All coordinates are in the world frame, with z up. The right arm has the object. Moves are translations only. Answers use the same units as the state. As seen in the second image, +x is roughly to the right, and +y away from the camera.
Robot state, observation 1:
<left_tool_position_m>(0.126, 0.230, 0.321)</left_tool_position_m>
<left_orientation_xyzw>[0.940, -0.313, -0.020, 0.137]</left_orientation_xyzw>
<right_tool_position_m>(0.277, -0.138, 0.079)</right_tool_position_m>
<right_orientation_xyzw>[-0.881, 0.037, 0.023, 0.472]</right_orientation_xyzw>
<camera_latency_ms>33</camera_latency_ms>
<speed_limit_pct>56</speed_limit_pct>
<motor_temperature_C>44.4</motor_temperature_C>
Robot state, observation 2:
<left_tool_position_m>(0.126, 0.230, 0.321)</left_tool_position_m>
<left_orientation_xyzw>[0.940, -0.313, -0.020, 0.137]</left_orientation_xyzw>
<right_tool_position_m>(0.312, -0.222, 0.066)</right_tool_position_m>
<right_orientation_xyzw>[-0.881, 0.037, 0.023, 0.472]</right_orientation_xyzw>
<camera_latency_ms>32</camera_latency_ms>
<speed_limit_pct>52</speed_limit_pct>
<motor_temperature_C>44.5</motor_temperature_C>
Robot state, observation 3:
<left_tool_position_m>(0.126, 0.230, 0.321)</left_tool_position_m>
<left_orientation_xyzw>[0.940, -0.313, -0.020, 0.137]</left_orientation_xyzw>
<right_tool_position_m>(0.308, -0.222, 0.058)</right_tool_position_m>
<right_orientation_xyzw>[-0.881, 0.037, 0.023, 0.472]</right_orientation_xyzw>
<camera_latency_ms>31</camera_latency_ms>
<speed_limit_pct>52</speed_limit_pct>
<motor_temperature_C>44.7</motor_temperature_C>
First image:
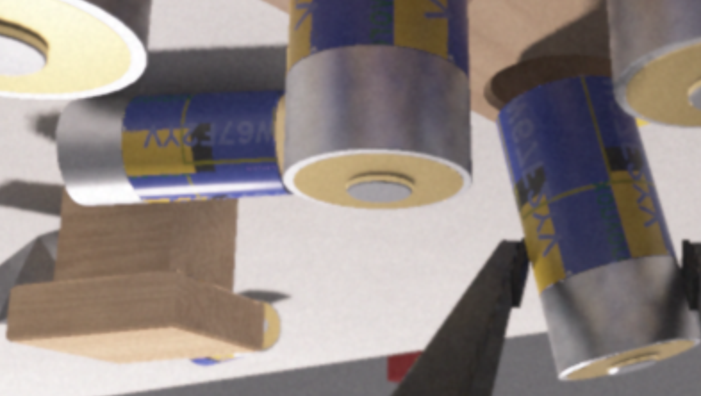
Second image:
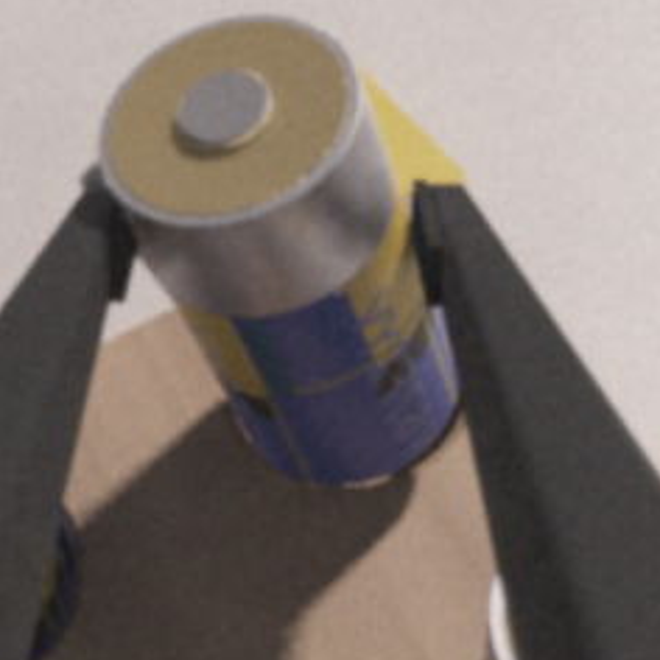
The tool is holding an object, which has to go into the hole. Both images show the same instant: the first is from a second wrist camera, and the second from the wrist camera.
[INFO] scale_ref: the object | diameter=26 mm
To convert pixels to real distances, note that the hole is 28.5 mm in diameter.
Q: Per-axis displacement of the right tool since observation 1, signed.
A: (0.031, -0.084, -0.021)
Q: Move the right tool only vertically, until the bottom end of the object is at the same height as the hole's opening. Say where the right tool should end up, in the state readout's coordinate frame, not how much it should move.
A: (0.308, -0.222, 0.052)
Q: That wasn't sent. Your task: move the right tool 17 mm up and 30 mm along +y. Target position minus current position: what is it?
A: (0.000, 0.030, 0.017)
